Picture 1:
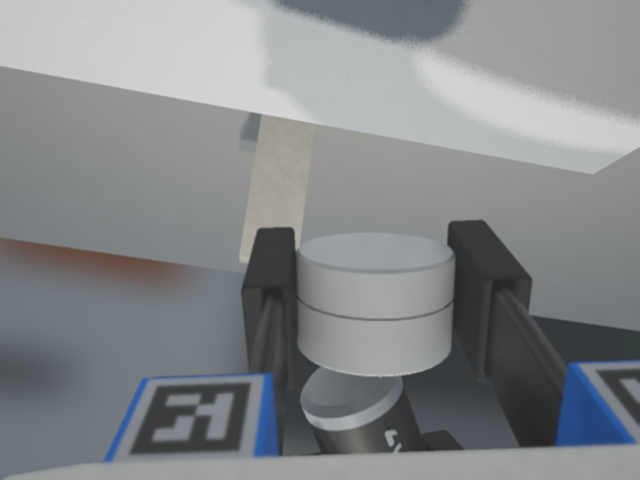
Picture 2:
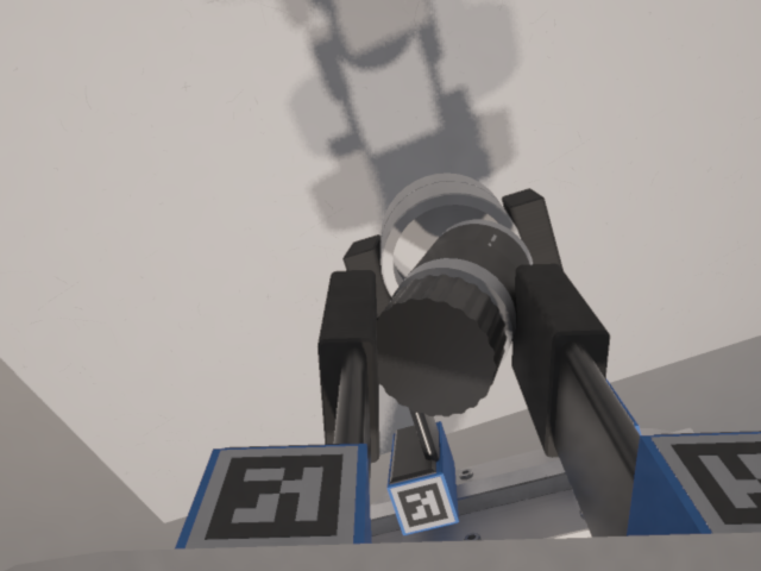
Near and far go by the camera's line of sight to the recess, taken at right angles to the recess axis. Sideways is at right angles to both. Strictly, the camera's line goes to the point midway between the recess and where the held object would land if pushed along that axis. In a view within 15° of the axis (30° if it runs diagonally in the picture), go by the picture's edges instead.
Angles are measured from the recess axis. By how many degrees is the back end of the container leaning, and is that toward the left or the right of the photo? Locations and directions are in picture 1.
18.4°, toward the right.

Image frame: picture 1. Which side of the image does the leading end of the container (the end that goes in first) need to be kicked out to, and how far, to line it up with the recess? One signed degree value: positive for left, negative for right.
-18.4°

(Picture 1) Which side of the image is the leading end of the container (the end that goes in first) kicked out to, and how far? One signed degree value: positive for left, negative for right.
18.4°

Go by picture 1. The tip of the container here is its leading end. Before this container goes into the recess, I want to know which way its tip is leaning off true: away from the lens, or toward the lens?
Toward the lens

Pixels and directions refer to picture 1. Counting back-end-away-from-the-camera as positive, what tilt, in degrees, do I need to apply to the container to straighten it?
-6.7 degrees

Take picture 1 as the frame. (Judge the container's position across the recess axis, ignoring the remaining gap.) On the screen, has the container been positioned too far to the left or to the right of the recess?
It has been positioned too far to the left.
